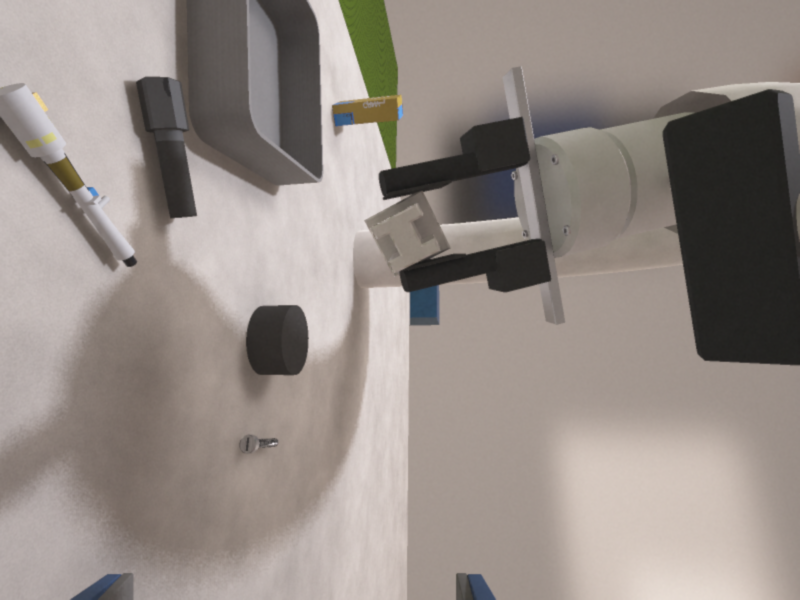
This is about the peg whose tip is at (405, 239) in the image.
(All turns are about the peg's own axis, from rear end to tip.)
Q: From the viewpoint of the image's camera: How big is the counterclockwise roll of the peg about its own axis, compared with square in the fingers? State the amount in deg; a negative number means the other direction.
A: +15

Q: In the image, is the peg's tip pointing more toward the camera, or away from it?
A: toward

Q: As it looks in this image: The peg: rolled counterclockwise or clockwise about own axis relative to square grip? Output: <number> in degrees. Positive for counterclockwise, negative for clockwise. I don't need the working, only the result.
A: +15
